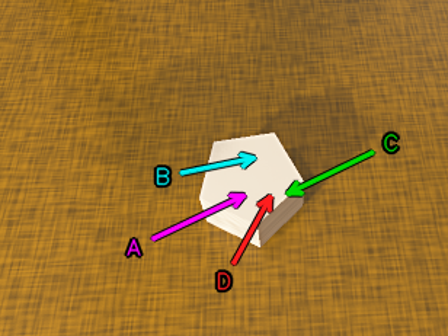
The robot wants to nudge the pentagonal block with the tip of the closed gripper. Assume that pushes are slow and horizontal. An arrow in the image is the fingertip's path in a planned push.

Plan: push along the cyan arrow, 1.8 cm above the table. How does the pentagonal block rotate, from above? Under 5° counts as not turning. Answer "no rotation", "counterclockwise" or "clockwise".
clockwise
